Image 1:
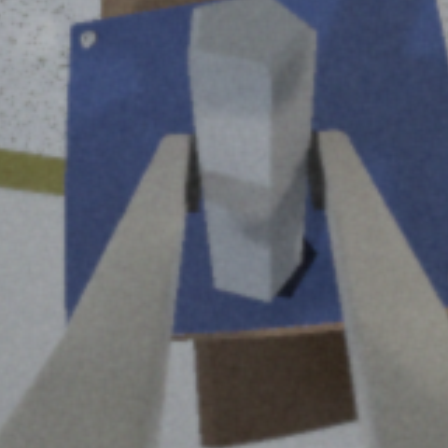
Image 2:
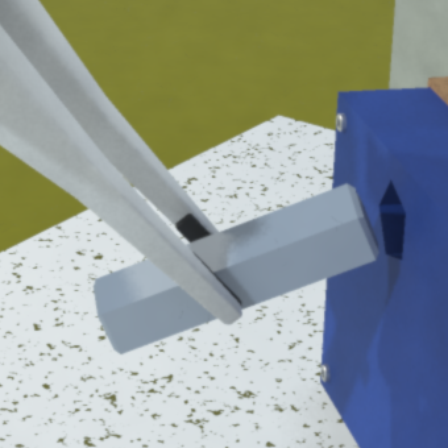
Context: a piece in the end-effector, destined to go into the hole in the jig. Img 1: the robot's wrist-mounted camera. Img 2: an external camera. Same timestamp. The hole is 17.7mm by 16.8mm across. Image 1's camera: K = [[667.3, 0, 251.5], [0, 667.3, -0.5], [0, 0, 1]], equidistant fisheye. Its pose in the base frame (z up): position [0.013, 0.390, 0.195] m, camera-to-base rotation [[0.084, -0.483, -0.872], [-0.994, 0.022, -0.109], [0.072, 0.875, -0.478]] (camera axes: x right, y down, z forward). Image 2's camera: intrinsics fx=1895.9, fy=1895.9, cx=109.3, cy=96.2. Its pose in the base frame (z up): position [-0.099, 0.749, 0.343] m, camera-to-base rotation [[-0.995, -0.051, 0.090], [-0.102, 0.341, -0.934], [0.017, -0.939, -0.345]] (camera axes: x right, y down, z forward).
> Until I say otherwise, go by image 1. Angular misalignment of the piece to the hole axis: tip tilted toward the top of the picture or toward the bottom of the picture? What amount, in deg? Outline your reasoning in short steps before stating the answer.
Tip at (253, 266)
50 mm back along its center line: (248, 84)
If it were straight, that would be at (173, 231)
The difference has a component of 156.0 px toward the top of the picture
At about 7.33 px/mm, that's 156.0 / 7.33 = 21.3 mm
Its rear end leans asin(21.3 / 50) = 25° that way, so its tip points toward the bottom of the picture
Answer: down, 25°

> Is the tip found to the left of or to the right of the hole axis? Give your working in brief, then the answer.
Tip at (253, 266), hole at (273, 258)
Gap along the axis ≈ 6.5 mm
Pushed straight in, it lands at (260, 268)
Its miss has a component of 13.2 px left
Scale that way ≈ 4.84 px/mm
Offset = 13.2 / 4.84 = 2.7 mm
Answer: left

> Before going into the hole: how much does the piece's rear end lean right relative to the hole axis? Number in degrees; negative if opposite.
10

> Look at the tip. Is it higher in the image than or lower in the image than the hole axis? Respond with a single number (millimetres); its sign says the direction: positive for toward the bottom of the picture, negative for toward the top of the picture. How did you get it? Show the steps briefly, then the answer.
Tip at (253, 266), hole at (273, 258)
Gap along the axis ≈ 6.5 mm
Pushed straight in, it lands at (260, 268)
Its miss has a component of 10.5 px toward the bottom of the picture
Scale that way ≈ 4.78 px/mm
Offset = 10.5 / 4.78 = 2.2 mm
Answer: 2.2
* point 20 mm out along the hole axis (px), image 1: (253, 247)
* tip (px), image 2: (368, 221)
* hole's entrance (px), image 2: (392, 222)
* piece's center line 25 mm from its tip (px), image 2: (258, 262)
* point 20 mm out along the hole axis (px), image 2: (302, 228)
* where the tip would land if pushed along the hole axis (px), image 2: (397, 219)
